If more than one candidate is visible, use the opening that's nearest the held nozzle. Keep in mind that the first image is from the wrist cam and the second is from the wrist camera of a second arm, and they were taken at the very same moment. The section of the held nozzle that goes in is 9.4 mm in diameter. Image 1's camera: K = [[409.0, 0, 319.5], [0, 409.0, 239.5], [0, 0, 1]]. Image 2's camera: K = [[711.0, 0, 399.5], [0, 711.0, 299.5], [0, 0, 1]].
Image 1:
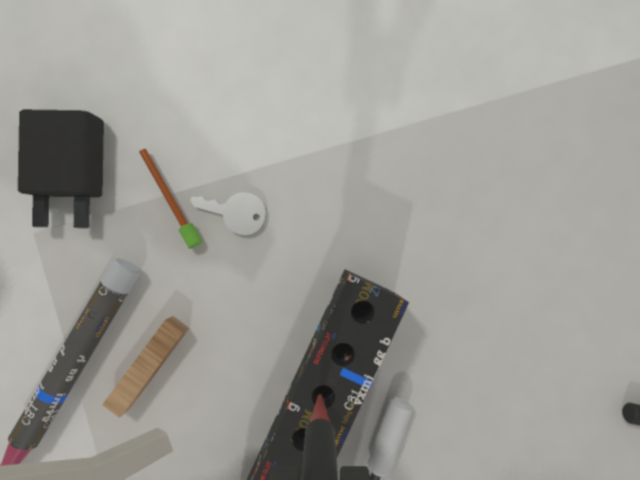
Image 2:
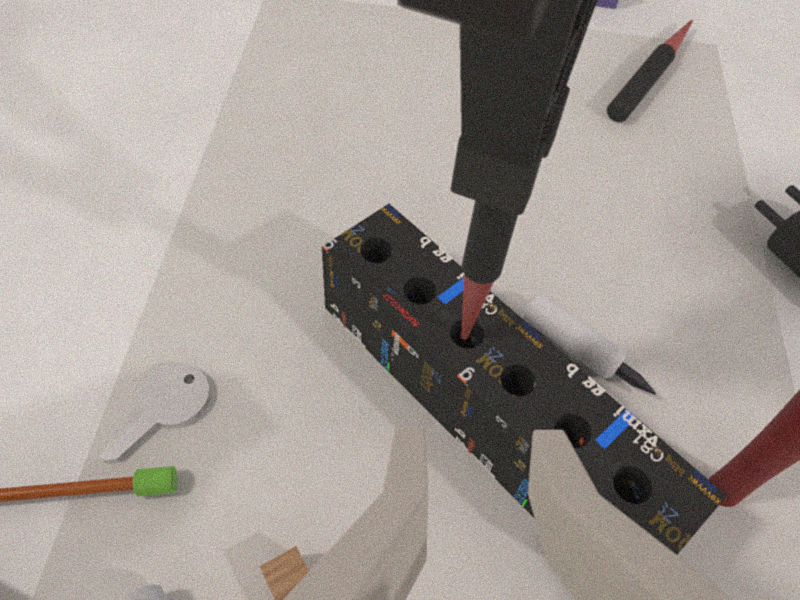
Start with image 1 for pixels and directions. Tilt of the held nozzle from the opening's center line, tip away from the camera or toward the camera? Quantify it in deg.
0°
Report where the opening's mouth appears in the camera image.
[323, 397]
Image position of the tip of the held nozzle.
[319, 396]
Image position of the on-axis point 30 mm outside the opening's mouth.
[324, 426]
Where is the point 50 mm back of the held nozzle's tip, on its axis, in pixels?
[319, 451]
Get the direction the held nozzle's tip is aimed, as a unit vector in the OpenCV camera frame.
[0.00, 0.00, 1.00]
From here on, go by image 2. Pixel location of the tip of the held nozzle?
[464, 336]
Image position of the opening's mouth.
[467, 333]
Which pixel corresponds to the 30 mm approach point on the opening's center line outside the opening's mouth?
[481, 277]
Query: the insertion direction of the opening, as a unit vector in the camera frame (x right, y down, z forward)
[-0.06, 0.56, 0.82]
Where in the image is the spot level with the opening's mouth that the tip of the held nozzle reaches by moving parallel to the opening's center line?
[464, 337]
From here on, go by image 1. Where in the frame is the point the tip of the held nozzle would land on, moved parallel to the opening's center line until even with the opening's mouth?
[319, 396]
